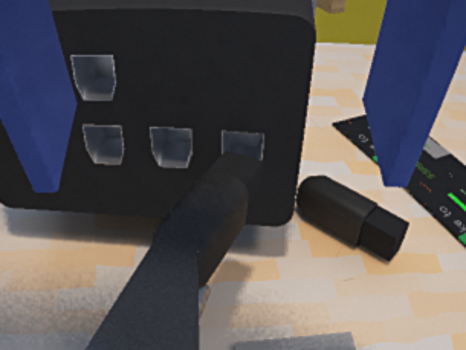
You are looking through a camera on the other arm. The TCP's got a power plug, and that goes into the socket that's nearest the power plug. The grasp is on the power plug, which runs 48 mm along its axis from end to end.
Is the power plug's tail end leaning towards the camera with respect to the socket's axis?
Yes
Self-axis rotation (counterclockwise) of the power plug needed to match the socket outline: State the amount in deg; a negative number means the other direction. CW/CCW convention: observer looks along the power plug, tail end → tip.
1
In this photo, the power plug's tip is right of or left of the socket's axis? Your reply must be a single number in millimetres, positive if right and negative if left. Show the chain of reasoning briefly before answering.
Tip at [242, 175], socket at [241, 152]
Gap along the axis ≈ 12.0 mm
Pushed straight in, it lands at [245, 153]
Its miss has a component of 3.5 px right
Scale that way ≈ 3.03 px/mm
Offset = 3.5 / 3.03 = 1.2 mm
Answer: 1.2
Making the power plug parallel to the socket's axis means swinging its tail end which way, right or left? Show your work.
Tip at [242, 175]
30 mm back along its center line: [201, 230]
If it were straight, that would be at [234, 243]
The difference has a component of 34.9 px left
At about 3.69 px/mm, that's 34.9 / 3.69 = 9.5 mm
Its tail end leans asin(9.5 / 30) = 18° that way, so its tip points right
Answer: Right
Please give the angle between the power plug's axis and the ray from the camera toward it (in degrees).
38 deg
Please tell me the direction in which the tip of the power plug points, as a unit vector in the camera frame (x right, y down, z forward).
[0.40, -0.61, 0.68]
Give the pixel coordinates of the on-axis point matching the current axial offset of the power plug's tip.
[239, 175]
